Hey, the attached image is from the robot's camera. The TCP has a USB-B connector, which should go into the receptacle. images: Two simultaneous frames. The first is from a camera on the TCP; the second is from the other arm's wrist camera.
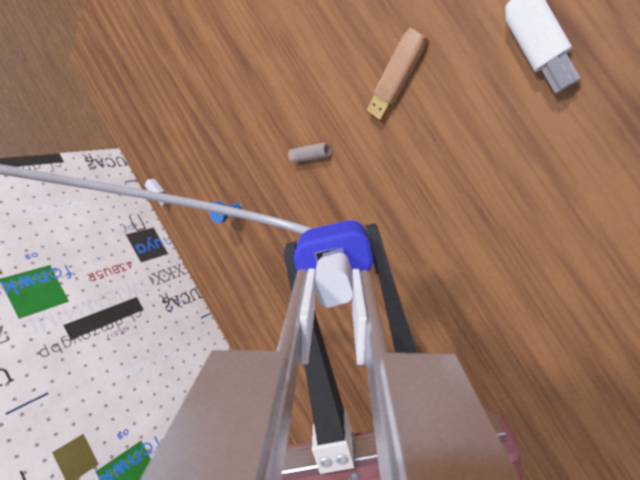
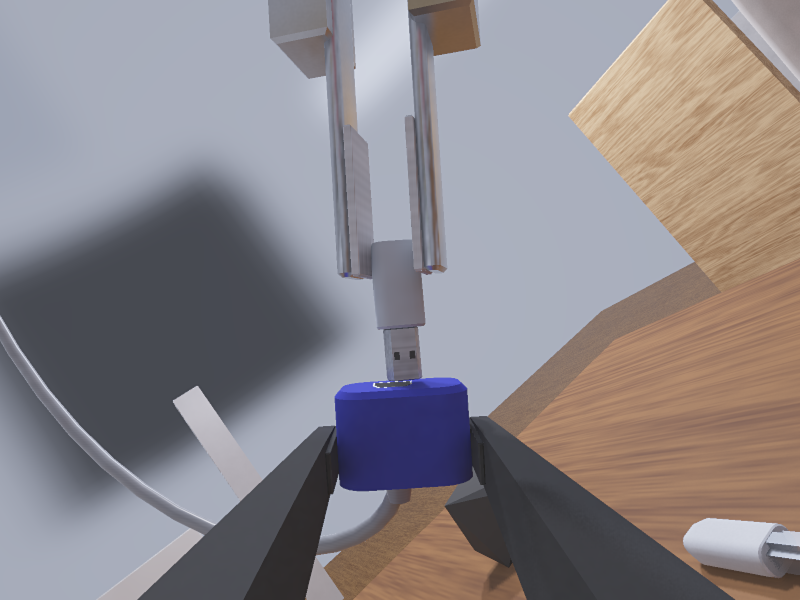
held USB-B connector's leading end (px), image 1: (335,259)
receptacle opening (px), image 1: (328,260)
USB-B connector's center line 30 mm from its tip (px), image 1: (333,287)
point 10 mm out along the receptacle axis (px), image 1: (327,269)
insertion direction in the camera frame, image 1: [0.02, -0.28, 0.96]
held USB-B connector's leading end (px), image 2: (405,379)
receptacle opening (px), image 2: (392,384)
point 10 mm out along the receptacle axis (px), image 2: (389,341)
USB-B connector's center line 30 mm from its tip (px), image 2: (394,252)
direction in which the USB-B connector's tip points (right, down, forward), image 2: [0.08, 0.99, -0.06]
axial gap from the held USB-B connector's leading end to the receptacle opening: 1.1 mm
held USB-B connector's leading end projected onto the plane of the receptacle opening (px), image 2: (405,383)
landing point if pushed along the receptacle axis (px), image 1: (335,258)

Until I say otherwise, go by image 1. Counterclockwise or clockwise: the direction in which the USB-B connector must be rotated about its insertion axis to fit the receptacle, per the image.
clockwise

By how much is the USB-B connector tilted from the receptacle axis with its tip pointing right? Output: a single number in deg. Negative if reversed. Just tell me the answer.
+2

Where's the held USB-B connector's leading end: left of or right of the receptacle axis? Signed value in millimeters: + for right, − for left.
+2.9

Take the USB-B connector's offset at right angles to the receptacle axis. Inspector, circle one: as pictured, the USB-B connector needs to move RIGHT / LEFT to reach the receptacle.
Left

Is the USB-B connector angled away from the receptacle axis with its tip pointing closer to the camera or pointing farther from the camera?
farther

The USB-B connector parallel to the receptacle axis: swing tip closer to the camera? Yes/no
yes
